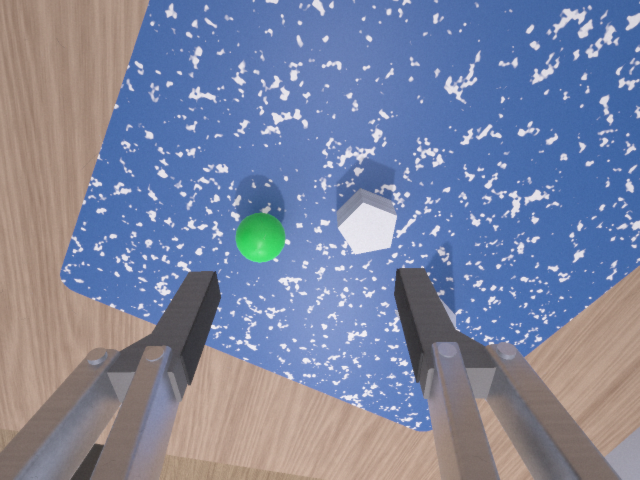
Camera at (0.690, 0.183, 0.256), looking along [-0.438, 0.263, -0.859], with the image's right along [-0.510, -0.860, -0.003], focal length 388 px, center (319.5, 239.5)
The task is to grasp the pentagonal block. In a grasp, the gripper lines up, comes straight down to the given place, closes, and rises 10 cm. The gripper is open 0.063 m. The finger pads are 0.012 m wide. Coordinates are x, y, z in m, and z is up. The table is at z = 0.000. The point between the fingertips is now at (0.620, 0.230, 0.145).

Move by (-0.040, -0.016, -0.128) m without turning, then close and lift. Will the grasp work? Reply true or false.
false
